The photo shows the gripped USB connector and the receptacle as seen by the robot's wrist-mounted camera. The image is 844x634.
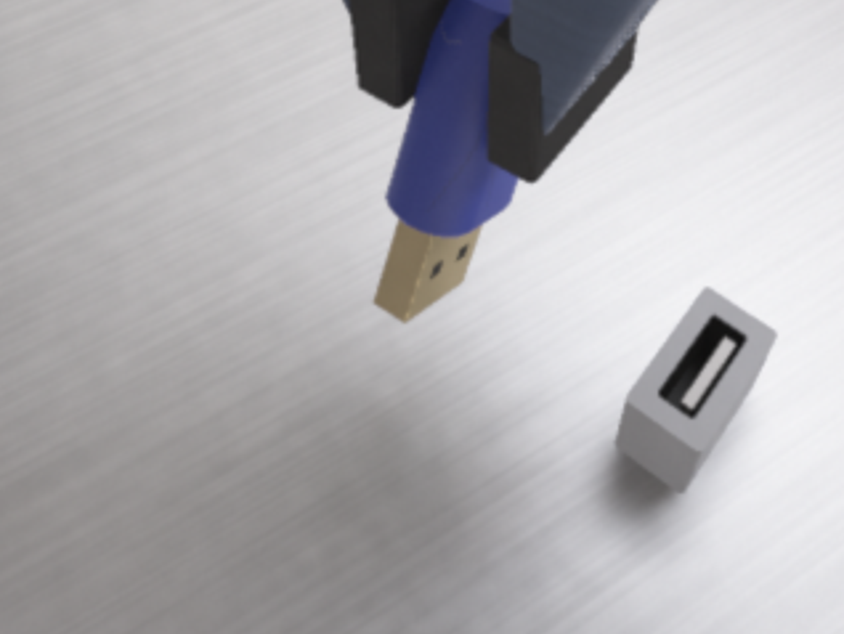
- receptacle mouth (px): (703, 365)
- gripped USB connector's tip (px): (419, 293)
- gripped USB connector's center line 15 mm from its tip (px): (456, 177)
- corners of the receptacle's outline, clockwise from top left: (712, 312), (749, 337), (693, 421), (655, 394)
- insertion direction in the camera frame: [-0.03, 0.61, 0.79]
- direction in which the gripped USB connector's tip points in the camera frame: [-0.30, 0.89, 0.36]
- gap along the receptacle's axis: 10 mm
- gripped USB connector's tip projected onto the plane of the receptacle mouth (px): (423, 330)
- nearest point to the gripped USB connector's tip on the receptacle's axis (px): (716, 329)
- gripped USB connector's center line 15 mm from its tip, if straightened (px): (411, 226)
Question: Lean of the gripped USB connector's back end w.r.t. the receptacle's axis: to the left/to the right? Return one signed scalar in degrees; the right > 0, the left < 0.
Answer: 12.0
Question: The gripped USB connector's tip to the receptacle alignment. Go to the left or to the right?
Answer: right
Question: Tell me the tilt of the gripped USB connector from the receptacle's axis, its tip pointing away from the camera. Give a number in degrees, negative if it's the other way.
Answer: -31.6
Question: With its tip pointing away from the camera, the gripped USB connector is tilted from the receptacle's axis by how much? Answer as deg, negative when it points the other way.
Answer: -31.6
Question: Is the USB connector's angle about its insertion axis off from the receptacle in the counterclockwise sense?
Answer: Yes.
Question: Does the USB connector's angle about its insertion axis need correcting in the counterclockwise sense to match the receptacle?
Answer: No.
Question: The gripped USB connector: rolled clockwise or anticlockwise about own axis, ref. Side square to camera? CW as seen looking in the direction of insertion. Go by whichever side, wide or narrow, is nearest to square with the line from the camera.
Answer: clockwise
